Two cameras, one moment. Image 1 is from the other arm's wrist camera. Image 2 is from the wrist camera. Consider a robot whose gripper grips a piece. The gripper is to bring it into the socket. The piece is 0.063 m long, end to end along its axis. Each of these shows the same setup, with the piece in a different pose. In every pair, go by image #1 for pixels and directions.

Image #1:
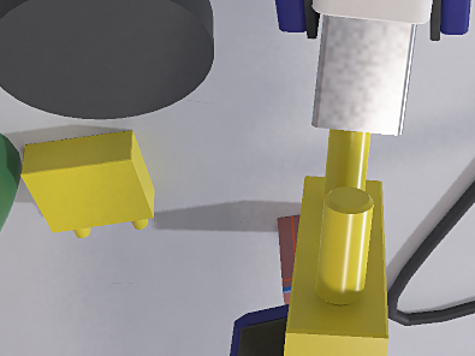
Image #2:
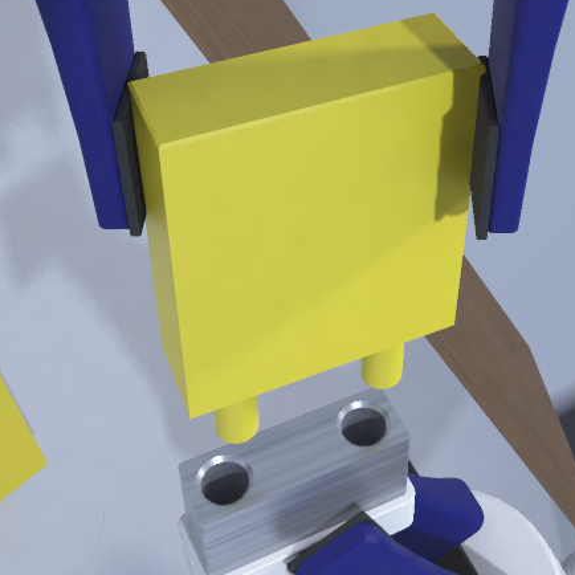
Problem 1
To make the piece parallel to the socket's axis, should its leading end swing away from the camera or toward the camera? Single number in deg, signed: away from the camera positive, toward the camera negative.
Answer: -1
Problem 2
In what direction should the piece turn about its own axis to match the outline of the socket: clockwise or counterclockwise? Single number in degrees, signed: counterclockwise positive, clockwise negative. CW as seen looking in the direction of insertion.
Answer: +1
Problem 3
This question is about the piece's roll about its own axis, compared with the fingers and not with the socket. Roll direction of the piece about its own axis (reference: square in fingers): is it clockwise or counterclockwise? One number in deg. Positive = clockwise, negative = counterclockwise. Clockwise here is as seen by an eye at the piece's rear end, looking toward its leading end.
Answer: -25

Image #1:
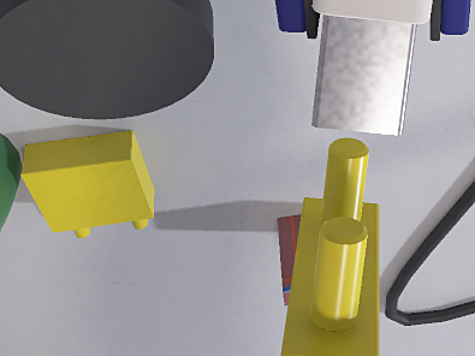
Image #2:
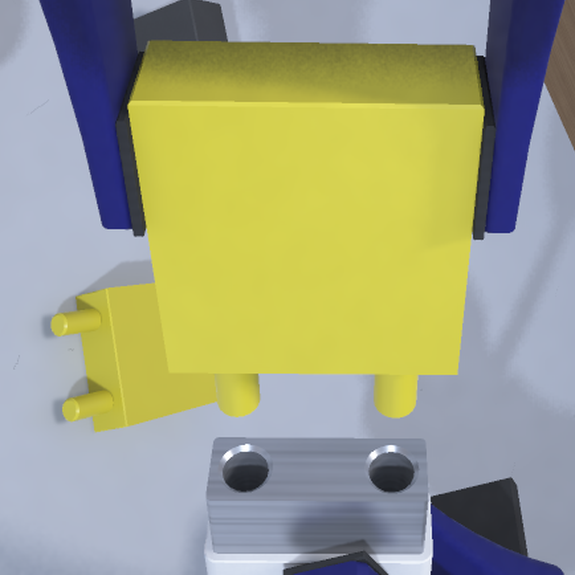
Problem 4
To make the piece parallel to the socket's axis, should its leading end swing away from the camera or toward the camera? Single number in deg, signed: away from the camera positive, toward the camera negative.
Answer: 0
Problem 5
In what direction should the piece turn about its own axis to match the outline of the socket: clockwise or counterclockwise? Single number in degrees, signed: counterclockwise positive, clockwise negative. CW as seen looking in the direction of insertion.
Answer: 0
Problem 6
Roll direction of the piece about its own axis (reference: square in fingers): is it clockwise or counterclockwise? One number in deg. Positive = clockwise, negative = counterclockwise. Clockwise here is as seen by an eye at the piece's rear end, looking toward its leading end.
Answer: 0

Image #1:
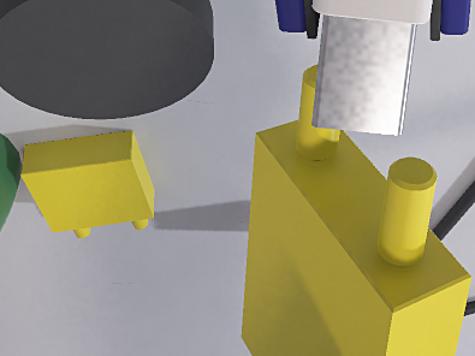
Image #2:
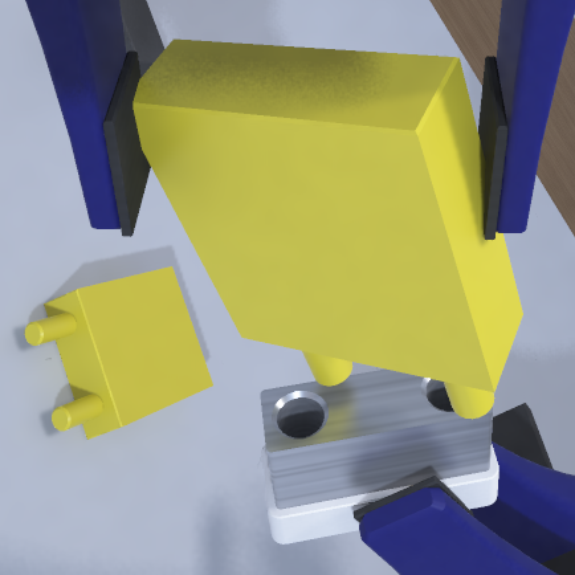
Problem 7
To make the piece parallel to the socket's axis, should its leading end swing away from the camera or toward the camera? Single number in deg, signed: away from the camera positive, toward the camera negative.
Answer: +12
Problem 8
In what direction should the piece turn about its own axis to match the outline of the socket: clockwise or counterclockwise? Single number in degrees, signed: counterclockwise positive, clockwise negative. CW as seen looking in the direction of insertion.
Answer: +34
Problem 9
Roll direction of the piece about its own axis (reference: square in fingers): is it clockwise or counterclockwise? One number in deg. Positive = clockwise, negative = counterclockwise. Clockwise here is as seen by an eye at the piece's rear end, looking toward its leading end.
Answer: +24

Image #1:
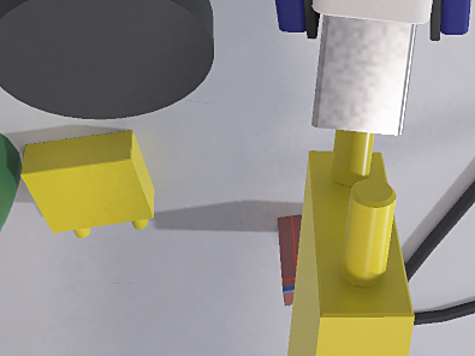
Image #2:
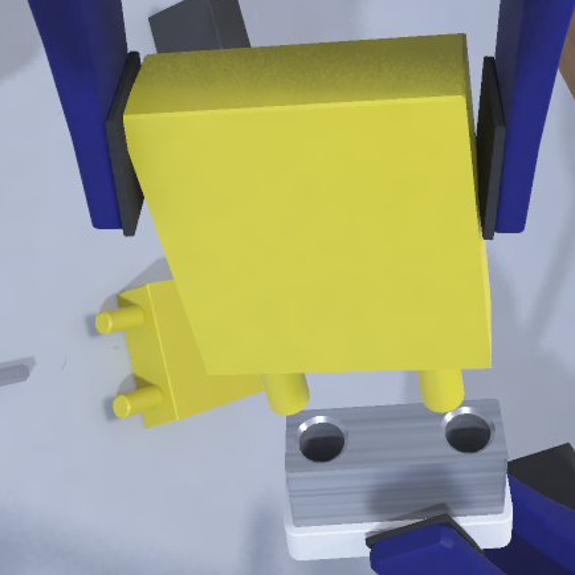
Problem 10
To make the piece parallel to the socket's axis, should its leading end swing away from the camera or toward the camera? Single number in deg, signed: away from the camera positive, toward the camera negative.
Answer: +5
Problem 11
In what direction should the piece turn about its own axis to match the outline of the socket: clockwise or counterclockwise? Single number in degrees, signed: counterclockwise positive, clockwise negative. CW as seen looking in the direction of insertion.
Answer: +7
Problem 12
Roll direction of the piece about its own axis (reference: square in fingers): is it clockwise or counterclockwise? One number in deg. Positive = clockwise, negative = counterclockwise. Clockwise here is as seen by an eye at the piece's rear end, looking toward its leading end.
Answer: +4

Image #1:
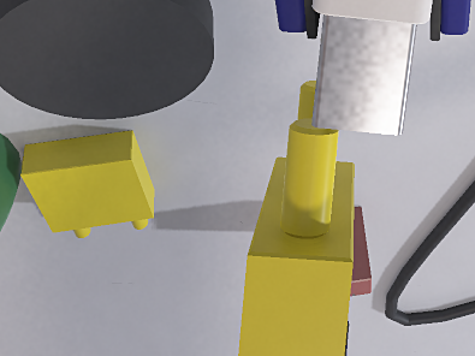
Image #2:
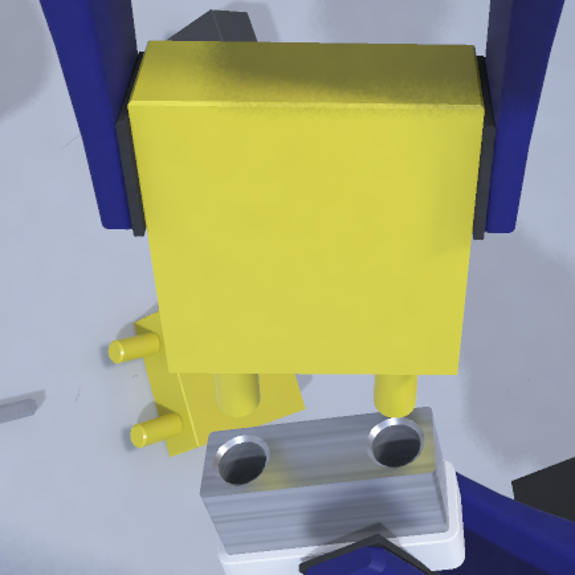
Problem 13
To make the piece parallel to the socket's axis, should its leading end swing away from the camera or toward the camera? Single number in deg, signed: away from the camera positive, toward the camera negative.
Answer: -11
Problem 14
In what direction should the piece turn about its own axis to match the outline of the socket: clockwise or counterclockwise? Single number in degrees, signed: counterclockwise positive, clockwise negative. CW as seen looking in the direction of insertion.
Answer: 0
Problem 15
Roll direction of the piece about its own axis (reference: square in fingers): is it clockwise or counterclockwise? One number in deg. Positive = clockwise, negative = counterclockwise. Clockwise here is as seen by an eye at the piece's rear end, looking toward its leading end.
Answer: 0

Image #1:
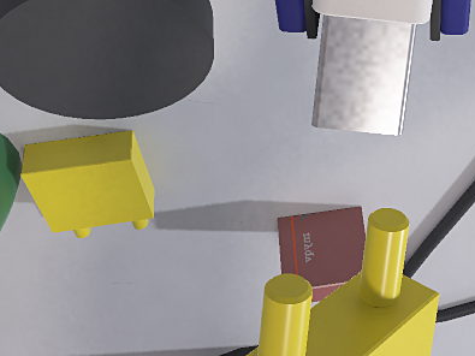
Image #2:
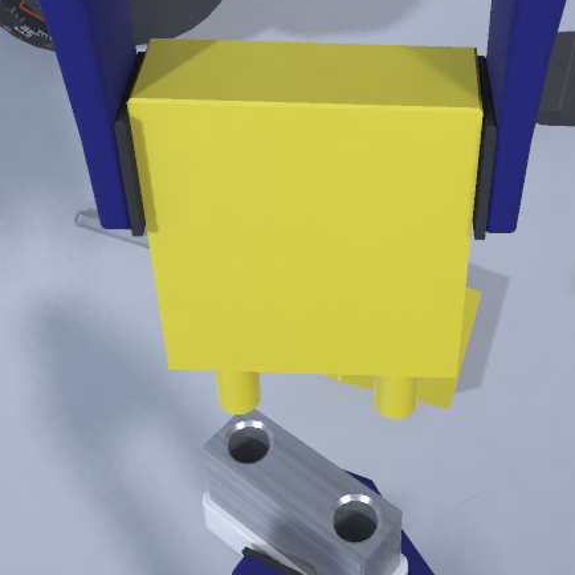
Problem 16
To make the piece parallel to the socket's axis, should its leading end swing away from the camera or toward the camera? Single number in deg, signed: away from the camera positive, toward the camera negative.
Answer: 0
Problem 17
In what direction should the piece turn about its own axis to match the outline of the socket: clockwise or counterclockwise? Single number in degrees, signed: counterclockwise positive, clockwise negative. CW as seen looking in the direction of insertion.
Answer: -36
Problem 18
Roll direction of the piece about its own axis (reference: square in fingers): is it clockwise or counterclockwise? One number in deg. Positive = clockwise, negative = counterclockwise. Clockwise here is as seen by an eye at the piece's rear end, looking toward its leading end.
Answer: +2
